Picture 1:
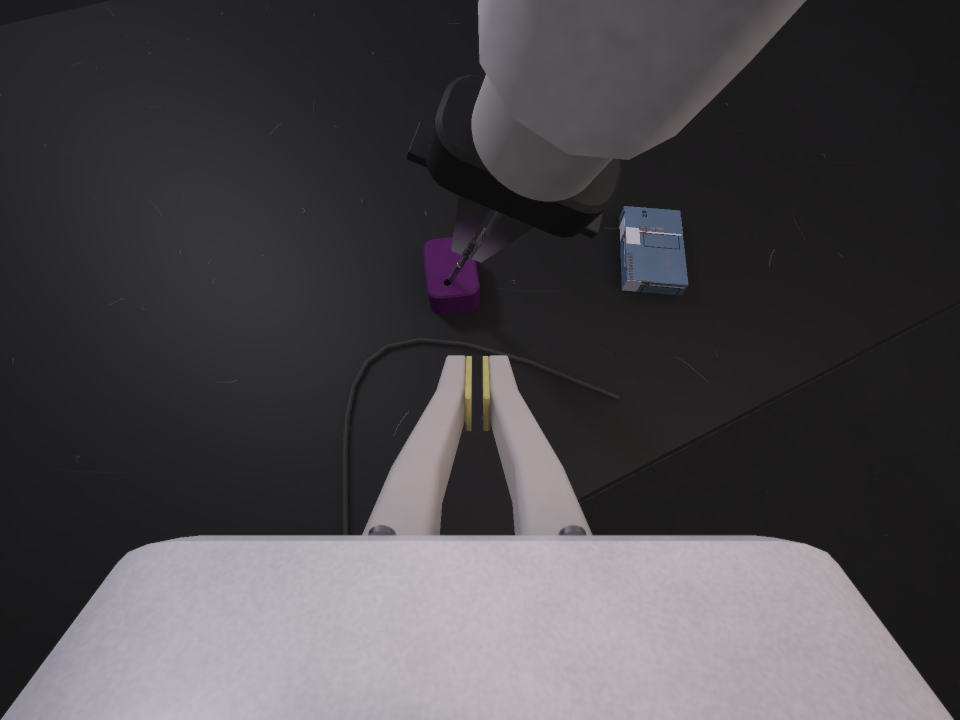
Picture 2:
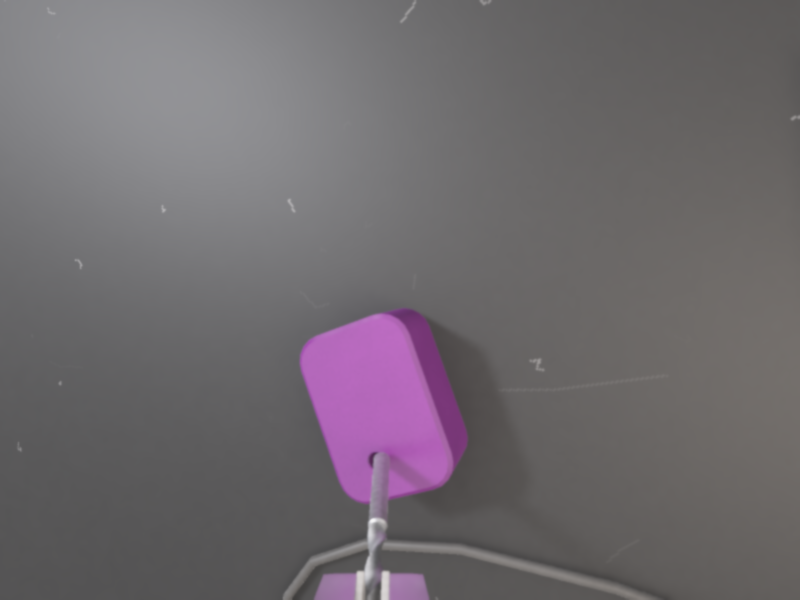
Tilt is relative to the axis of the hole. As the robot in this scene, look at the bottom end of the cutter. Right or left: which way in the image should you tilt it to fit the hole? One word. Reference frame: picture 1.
right

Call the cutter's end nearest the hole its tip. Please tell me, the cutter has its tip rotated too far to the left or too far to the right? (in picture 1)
Too far to the left.

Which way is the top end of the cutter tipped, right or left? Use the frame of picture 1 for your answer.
It's tipped right.

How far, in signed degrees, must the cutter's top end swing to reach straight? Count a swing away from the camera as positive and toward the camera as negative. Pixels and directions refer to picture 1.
+17.2°

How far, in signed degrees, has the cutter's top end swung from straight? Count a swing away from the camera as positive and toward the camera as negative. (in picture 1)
-17.2°

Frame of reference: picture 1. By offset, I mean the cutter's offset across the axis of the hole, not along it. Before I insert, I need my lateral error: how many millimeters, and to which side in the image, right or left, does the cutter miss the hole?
2.7 mm, right

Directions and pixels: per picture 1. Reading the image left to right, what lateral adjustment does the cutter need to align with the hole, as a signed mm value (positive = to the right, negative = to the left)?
-2.7 mm

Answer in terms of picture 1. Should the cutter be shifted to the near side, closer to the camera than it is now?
Yes

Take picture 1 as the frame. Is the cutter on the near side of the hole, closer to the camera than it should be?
No
